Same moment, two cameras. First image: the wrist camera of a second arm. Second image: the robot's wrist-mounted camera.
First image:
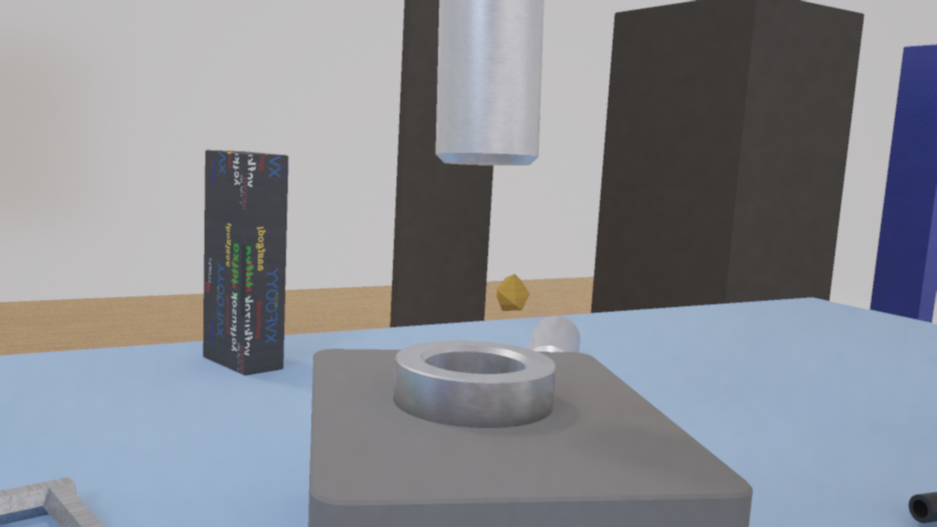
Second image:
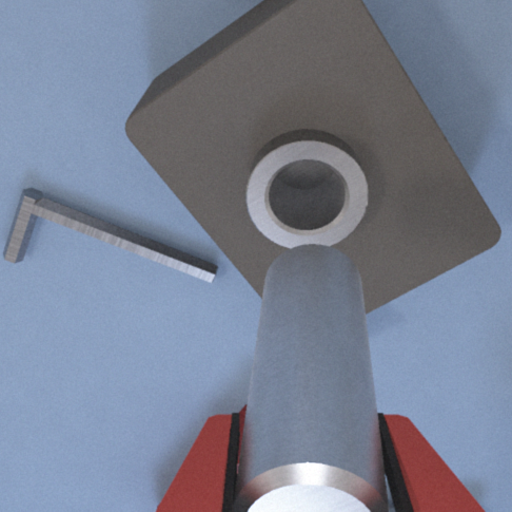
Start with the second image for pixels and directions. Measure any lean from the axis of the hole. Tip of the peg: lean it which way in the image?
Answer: Left
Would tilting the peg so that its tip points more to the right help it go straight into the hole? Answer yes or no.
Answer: no
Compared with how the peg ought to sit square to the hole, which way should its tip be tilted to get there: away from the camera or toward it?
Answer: Toward it
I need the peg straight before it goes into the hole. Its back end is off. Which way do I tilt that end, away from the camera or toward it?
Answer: Away from the camera.
